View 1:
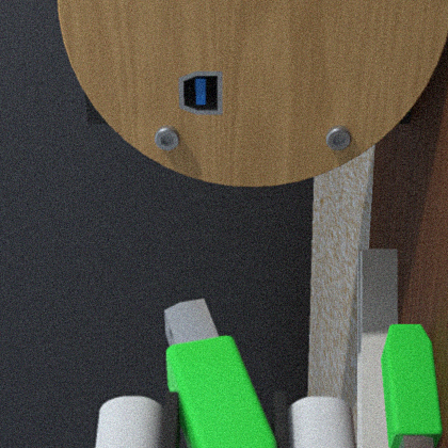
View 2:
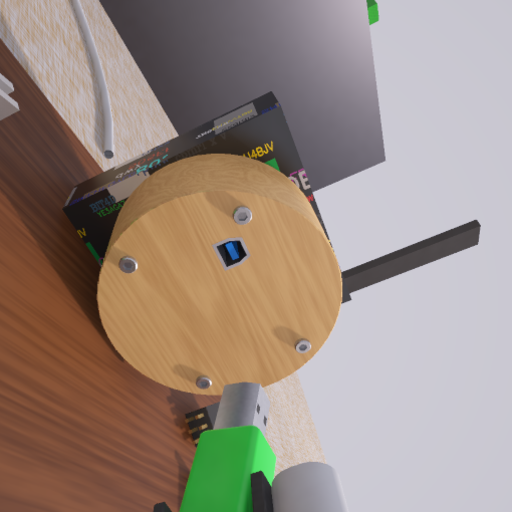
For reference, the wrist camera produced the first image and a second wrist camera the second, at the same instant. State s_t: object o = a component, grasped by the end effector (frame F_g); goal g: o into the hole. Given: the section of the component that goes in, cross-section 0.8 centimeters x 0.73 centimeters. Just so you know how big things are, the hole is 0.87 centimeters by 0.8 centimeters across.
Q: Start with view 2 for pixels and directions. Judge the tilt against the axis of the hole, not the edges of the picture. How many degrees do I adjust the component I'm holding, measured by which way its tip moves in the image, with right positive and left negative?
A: -14°

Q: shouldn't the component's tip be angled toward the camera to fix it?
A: no

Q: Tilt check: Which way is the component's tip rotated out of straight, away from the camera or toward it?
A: The tip is rotated 4° toward the camera.

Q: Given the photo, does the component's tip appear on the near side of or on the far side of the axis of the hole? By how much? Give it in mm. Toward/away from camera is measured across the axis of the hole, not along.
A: Near side, 7 mm

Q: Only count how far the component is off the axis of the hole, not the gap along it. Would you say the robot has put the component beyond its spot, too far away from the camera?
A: No

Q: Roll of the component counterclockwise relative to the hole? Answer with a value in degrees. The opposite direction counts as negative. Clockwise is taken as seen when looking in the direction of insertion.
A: 0
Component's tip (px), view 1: [184, 318]
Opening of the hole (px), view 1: [200, 93]
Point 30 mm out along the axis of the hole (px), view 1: [197, 158]
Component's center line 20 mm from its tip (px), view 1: [211, 392]
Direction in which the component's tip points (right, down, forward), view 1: [-0.26, -0.67, 0.70]
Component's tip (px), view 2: [248, 394]
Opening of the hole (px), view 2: [232, 252]
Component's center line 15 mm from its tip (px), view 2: [236, 458]
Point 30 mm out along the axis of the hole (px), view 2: [238, 301]
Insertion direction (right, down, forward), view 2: [-0.04, -0.55, 0.83]
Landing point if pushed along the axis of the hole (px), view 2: [228, 233]
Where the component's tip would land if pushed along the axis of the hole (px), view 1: [194, 119]
